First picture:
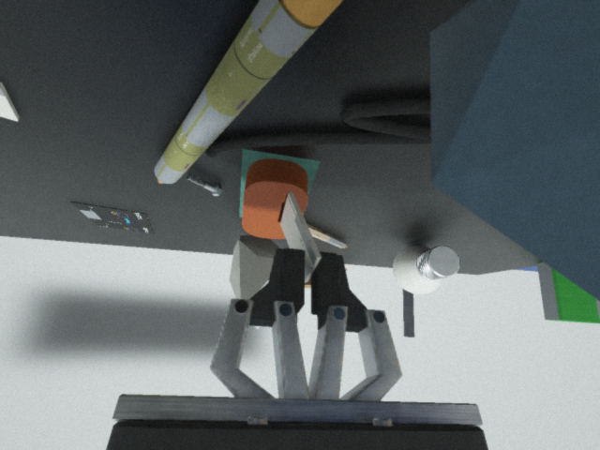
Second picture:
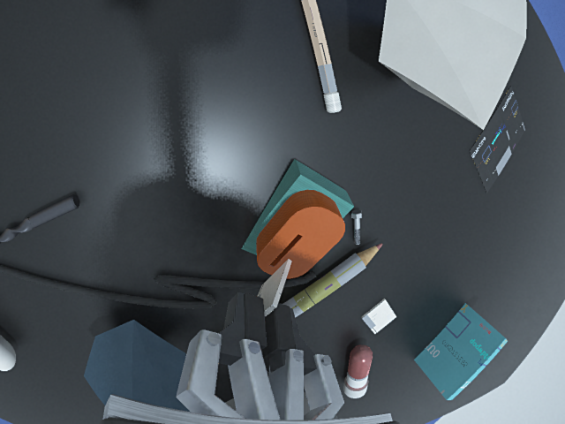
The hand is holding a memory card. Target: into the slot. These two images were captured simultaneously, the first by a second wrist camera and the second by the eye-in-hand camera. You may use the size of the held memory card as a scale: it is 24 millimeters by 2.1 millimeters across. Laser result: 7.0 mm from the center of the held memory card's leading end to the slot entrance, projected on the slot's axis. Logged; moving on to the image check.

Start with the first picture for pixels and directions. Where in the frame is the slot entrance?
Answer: (283, 209)
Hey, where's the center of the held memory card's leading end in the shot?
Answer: (285, 209)
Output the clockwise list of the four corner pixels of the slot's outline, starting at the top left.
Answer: (284, 193), (290, 194), (282, 222), (277, 222)
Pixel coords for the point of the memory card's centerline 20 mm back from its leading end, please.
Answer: (301, 246)
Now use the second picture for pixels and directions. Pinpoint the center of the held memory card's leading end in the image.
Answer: (276, 273)
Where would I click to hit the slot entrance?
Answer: (285, 251)
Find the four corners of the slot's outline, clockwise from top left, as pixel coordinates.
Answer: (298, 234), (302, 236), (274, 266), (270, 265)
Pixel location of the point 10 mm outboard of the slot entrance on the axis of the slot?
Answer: (288, 266)
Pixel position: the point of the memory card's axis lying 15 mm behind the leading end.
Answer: (268, 293)
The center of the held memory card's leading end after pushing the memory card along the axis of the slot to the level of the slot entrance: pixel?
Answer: (275, 263)
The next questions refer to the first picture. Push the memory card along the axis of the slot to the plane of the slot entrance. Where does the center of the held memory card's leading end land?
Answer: (286, 197)
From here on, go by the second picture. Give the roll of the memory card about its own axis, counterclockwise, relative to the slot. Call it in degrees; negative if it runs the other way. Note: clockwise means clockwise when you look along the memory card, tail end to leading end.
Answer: 0
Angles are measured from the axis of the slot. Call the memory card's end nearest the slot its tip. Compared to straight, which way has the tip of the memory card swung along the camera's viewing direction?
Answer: Away from the camera
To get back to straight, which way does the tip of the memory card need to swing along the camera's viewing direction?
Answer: Toward the camera
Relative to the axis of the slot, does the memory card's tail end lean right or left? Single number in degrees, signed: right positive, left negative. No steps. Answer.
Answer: -17
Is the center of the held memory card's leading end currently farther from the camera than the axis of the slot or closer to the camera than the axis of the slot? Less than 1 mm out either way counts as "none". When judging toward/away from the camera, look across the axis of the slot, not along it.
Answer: farther
